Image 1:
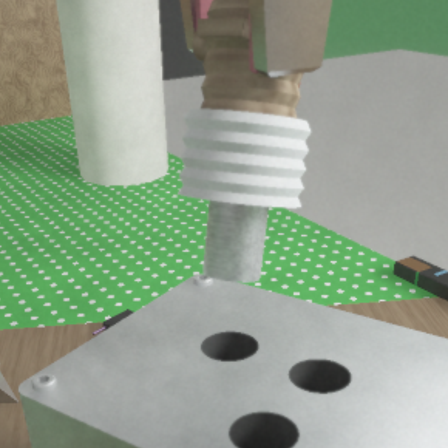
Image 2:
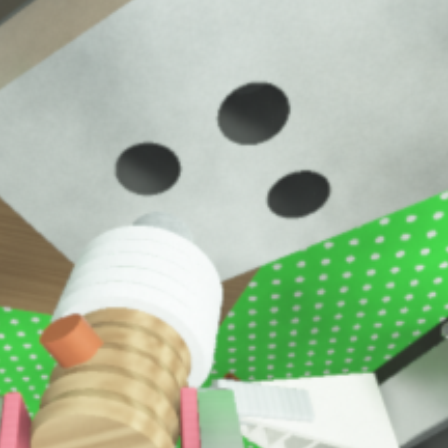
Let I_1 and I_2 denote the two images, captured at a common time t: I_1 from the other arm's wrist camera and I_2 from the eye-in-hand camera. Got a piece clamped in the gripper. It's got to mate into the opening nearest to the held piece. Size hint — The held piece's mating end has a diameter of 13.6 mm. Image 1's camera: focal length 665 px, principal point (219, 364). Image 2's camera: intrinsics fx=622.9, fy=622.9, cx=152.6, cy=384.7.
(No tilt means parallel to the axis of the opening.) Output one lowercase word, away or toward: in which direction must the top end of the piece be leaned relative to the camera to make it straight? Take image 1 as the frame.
toward
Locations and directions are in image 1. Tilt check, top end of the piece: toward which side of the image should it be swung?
Left
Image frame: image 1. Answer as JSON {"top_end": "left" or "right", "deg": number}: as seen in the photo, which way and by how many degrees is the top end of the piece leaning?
{"top_end": "right", "deg": 7}
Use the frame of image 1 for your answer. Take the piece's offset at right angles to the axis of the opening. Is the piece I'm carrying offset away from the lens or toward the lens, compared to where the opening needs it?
It's offset toward the lens.
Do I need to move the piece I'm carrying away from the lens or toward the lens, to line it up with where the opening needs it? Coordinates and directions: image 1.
I need to move it away from the lens.
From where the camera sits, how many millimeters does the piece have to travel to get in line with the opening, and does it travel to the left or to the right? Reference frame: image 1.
1 mm, to the left
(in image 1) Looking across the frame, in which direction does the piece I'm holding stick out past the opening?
To the right.
